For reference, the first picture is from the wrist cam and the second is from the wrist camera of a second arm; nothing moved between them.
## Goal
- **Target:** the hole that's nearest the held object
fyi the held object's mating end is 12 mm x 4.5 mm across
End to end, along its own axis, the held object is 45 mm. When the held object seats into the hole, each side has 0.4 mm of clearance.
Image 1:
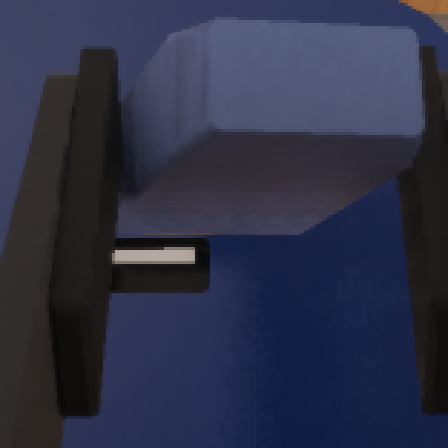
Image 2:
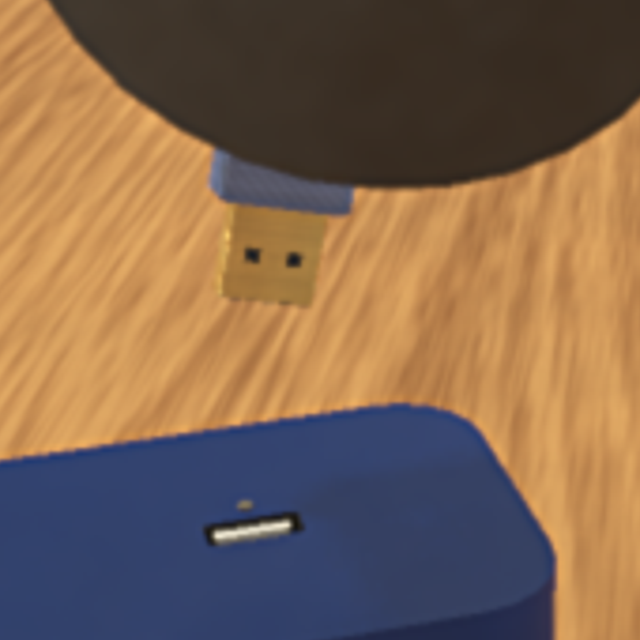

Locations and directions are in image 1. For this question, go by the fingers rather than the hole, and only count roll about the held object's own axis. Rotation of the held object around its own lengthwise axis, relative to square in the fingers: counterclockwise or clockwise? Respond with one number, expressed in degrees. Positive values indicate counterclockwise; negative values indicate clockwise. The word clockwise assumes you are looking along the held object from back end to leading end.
1
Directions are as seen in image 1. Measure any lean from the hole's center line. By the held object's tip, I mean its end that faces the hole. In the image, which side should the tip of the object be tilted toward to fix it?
Right
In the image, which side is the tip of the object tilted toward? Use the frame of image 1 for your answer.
Left
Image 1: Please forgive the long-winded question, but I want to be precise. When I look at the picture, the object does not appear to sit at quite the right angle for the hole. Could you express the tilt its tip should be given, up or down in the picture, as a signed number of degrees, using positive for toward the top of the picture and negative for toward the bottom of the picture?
+9°
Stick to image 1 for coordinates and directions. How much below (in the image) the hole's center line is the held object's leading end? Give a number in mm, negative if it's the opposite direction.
-5
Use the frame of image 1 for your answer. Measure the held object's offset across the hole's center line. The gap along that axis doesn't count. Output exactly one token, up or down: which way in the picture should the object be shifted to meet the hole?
down
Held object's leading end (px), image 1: [171, 208]
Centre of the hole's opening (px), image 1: [147, 265]
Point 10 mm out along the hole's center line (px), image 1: [140, 267]
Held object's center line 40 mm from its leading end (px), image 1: [295, 96]
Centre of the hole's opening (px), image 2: [253, 528]
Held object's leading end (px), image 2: [262, 298]
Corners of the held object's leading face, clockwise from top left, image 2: [211, 288], [304, 298], [312, 308], [217, 297]
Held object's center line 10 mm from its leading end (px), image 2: [275, 219]
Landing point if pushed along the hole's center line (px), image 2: [275, 504]
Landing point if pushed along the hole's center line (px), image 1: [186, 214]
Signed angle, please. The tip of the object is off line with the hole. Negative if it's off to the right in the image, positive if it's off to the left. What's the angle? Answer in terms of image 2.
13°
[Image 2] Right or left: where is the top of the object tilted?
right
